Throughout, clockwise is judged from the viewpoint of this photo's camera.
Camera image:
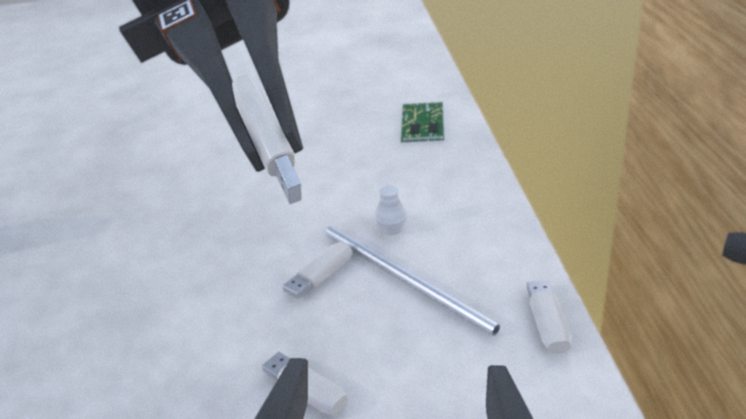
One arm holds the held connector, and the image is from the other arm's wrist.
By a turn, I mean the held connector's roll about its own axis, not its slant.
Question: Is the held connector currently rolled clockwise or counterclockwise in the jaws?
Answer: clockwise
